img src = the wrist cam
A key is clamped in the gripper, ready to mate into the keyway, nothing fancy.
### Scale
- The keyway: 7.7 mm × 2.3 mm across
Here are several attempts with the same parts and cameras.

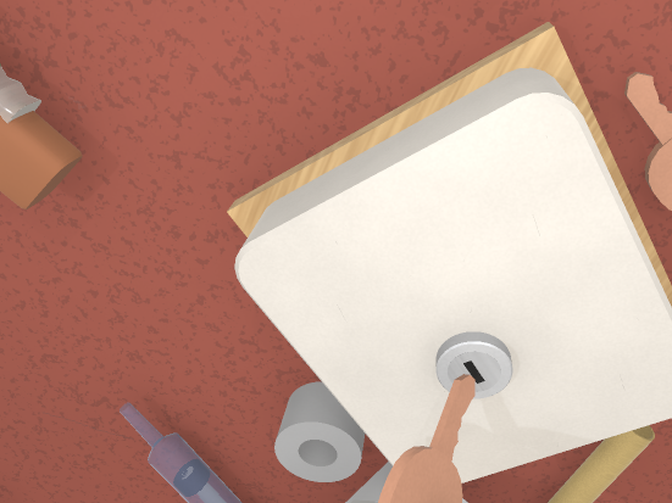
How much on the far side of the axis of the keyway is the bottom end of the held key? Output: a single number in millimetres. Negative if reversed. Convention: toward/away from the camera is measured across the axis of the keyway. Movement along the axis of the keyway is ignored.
-3
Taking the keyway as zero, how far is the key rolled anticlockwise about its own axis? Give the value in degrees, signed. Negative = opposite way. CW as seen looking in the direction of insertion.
-1
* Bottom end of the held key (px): [469, 376]

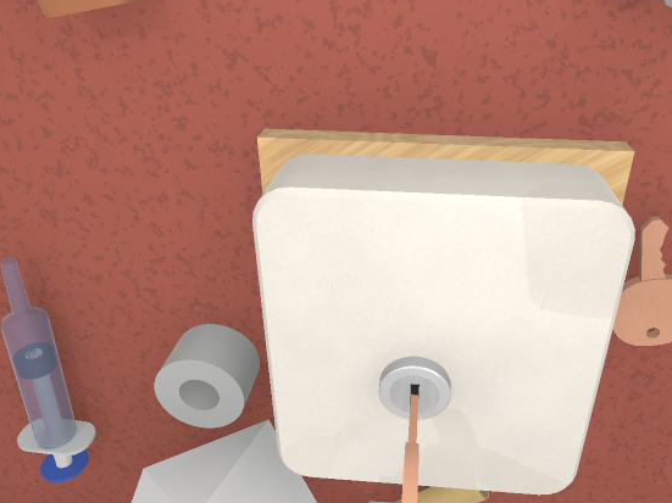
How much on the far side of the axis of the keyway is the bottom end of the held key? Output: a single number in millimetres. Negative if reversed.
0
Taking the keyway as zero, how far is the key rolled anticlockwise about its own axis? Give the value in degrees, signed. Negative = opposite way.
0
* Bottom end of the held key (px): [414, 397]

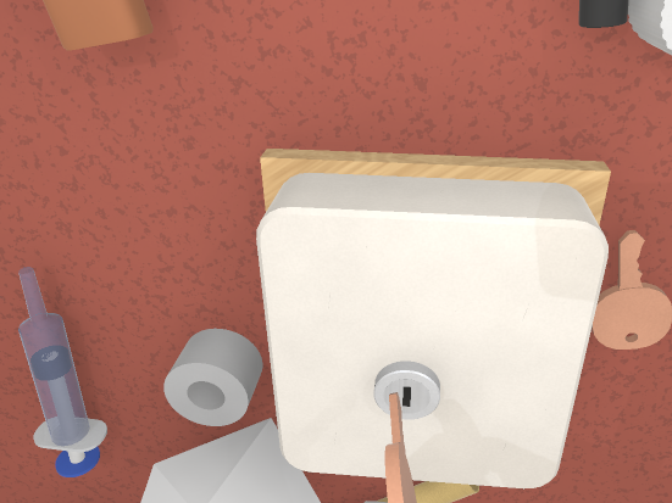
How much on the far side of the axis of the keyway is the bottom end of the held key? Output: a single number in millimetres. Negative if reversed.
-9
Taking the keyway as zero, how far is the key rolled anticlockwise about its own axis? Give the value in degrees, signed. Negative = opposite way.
+13
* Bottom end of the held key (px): [394, 395]

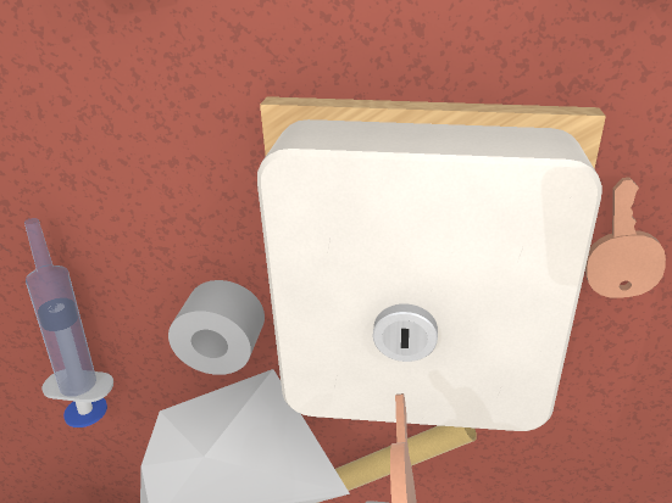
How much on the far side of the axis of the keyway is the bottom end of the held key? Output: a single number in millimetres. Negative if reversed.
+2
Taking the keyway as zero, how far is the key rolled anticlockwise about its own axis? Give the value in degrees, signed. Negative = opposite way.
+9
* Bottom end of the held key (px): [400, 396]

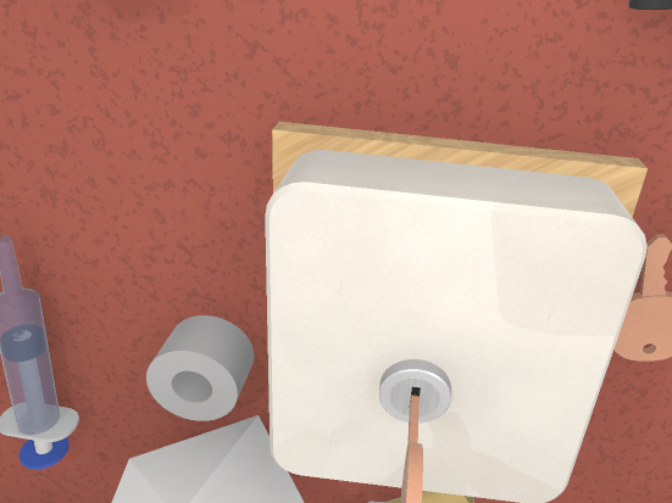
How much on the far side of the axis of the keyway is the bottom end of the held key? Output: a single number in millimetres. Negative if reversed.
0
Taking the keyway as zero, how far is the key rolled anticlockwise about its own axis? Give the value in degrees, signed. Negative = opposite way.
0
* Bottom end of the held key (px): [414, 398]

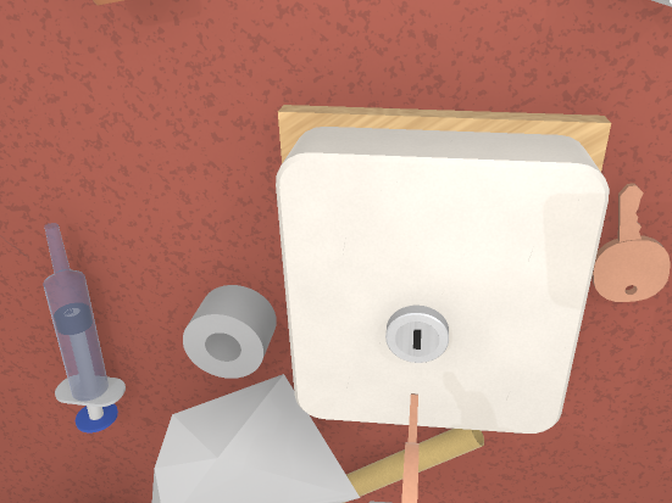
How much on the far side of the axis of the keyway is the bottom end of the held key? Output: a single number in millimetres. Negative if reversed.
0
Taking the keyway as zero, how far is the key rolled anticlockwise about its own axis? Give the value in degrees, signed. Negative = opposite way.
0
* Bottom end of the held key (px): [414, 396]

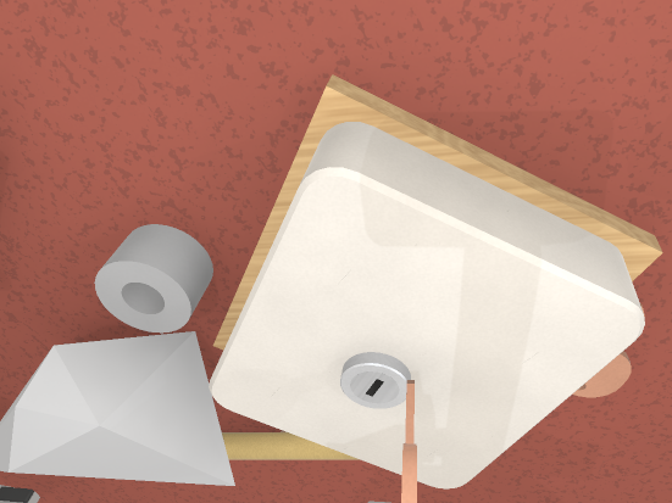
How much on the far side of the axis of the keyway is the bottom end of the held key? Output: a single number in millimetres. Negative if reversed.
-8
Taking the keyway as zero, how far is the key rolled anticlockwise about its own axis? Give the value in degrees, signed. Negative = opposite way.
+26
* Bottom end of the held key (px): [410, 382]
